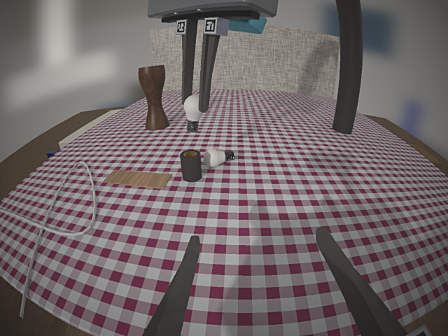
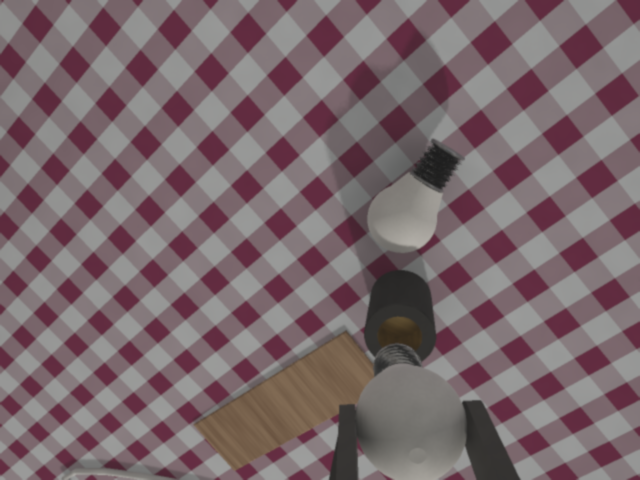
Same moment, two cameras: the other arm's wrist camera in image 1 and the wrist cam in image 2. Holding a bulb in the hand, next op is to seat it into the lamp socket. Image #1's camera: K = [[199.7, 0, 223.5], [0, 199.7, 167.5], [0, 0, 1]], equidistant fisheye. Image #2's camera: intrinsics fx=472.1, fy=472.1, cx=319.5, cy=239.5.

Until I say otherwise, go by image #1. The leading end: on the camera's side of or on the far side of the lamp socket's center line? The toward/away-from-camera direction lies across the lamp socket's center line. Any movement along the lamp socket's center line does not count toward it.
far side
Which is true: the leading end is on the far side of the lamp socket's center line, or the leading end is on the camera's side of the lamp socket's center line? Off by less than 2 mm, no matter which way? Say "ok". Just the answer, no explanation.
far side
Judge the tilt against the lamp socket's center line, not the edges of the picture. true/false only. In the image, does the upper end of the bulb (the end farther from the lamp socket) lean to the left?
false
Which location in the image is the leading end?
x=192, y=130
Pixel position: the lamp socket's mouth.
x=190, y=153
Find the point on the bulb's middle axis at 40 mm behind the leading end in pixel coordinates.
x=196, y=96
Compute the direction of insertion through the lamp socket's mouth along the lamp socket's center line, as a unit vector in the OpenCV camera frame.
[0.00, 0.86, 0.52]
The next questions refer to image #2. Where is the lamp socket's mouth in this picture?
x=399, y=336
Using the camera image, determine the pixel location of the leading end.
x=396, y=365
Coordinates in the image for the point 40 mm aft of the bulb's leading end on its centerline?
x=416, y=450
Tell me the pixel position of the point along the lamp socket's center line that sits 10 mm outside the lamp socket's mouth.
x=399, y=351
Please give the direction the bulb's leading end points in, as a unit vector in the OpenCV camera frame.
[0.06, -0.18, 0.98]
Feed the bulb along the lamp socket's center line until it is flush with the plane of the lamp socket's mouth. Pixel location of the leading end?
x=398, y=320
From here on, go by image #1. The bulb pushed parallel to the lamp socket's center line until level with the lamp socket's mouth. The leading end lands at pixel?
x=193, y=152
